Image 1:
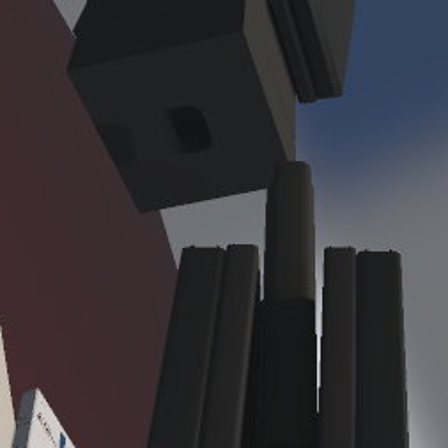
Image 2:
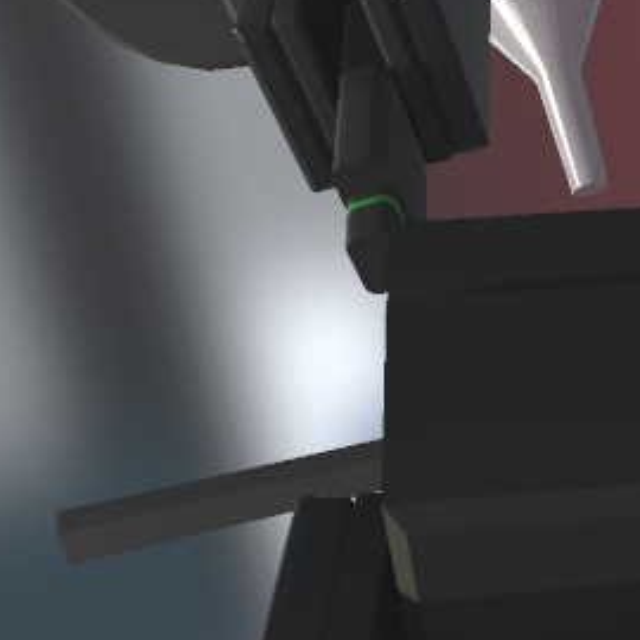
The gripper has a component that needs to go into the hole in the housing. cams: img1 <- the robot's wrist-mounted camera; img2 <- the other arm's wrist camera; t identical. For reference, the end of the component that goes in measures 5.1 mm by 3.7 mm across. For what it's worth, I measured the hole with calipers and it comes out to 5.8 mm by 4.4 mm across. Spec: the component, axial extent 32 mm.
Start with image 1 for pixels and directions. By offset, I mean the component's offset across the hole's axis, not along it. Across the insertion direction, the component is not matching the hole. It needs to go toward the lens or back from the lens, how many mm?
Back from the lens, 3.5 mm.
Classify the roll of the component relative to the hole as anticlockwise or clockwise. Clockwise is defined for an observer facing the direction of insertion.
Clockwise
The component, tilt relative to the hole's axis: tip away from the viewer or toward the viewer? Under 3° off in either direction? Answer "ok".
ok
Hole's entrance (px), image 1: [187, 130]
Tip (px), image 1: [291, 181]
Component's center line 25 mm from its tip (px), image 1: [289, 401]
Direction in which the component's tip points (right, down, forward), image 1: [-0.01, -0.72, 0.69]
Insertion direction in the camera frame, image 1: [-0.01, -0.72, 0.69]
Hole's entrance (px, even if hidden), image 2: [548, 344]
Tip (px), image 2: [379, 263]
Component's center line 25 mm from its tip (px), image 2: [385, 88]
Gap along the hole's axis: 10.7 mm
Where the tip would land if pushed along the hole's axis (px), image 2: [376, 361]
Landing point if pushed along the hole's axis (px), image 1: [292, 111]
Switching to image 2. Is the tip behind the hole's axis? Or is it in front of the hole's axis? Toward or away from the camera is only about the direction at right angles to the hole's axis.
Behind
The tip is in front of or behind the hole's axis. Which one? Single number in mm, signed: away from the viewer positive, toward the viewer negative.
1.0
